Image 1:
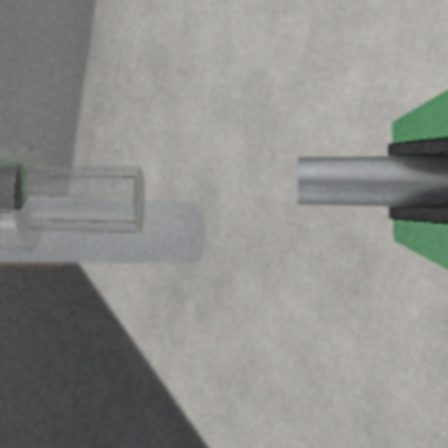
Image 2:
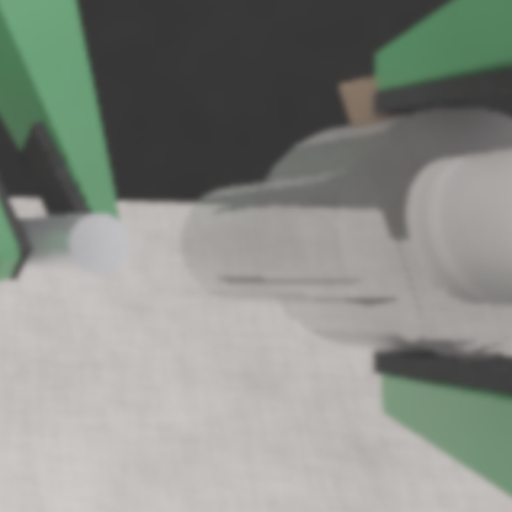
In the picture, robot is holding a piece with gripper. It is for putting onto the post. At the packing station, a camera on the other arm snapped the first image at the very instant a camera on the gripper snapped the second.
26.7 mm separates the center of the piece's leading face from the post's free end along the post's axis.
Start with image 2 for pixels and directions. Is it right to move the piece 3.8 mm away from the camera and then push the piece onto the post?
Not yet. That move goes the wrong way. Tilt the piece's back end 2 deg down in the image, pivoting on its leading end. Shift the piece 3.8 mm towards the camera. Then push it straight on.
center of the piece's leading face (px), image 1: (140, 199)
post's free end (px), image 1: (297, 181)
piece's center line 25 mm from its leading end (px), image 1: (18, 198)
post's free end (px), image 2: (99, 243)
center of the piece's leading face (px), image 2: (236, 244)
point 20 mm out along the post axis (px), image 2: (173, 244)
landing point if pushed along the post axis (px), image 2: (127, 243)
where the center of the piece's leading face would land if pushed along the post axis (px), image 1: (298, 202)
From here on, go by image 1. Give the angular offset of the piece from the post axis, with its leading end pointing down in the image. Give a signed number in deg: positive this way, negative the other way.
-1
